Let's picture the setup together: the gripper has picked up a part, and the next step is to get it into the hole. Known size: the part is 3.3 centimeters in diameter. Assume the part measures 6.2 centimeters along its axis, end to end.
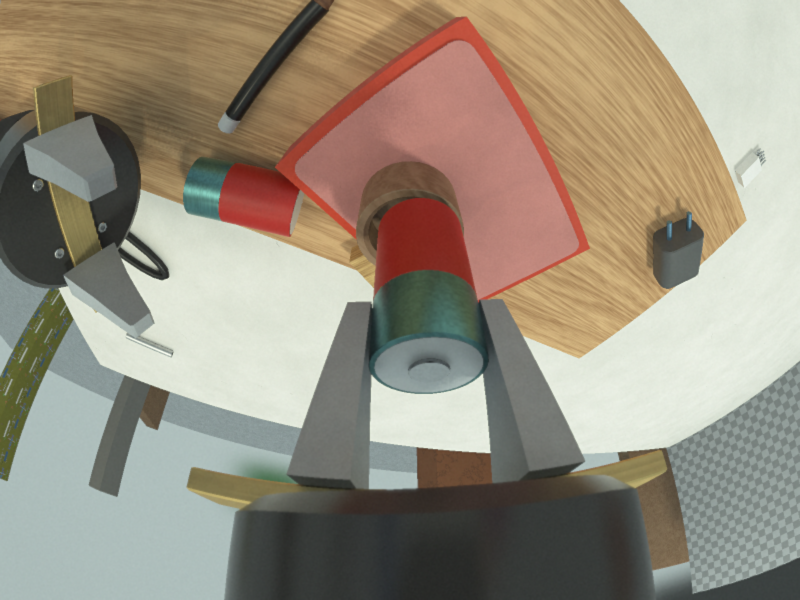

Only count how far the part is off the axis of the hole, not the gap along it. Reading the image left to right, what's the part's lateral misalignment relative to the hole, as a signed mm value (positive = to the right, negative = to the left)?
+4.0 mm
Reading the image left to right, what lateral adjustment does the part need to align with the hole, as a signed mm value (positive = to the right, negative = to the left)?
-4.0 mm
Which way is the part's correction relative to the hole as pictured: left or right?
Left
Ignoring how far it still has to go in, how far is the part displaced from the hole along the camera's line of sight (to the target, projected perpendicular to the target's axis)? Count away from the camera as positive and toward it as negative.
-4.8 mm
